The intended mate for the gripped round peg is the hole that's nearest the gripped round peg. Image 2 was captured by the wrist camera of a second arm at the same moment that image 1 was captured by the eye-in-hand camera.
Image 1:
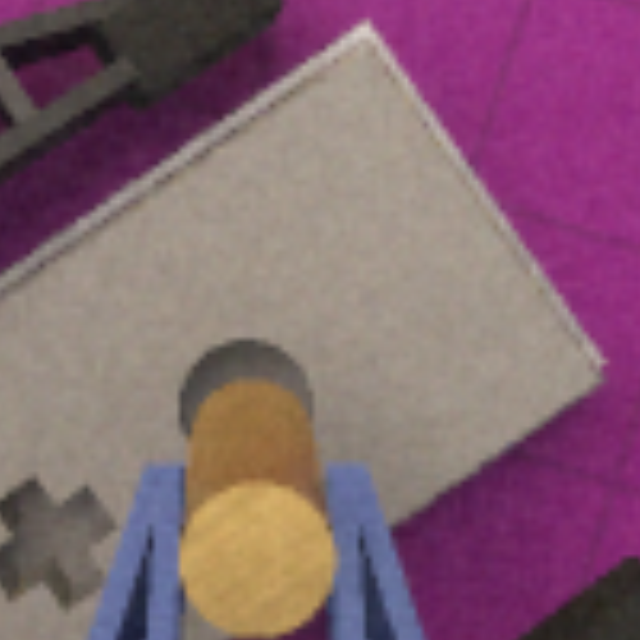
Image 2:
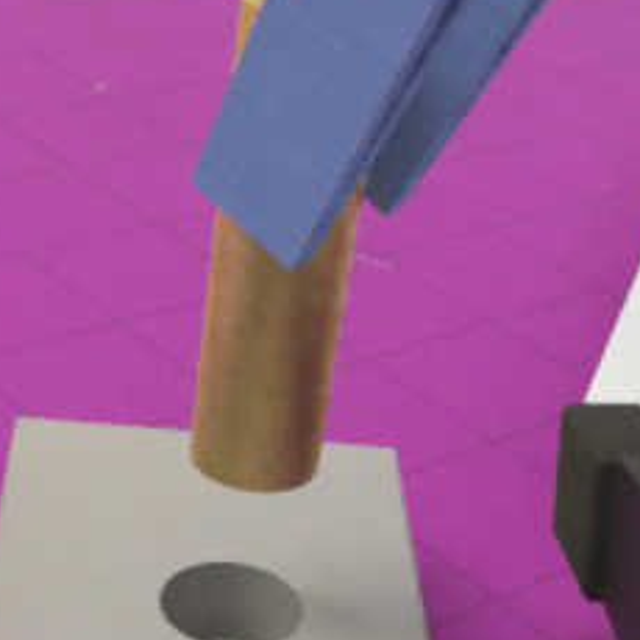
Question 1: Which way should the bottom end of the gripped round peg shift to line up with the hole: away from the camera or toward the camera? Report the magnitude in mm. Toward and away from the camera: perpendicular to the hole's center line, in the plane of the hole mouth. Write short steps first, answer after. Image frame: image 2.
Tip at [253, 457], hole at [231, 604]
Gap along the axis ≈ 14.3 mm
Pushed straight in, it lands at [235, 601]
Its miss has a component of 3.6 px away from the camera
Scale that way ≈ 7.1 px/mm
Offset = 3.6 / 7.1 = 0.5 mm
Answer: 0.5 mm toward
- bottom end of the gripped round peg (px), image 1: [252, 441]
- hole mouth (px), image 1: [246, 407]
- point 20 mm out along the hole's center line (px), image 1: [245, 456]
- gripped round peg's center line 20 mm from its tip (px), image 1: [254, 499]
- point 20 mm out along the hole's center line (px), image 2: [258, 399]
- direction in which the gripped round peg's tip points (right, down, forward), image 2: [-0.11, 0.84, 0.53]
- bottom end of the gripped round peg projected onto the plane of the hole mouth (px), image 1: [252, 407]
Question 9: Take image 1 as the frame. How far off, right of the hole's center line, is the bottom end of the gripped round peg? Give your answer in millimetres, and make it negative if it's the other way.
0.6
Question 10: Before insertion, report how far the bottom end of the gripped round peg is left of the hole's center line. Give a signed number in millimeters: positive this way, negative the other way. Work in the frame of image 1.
-0.6
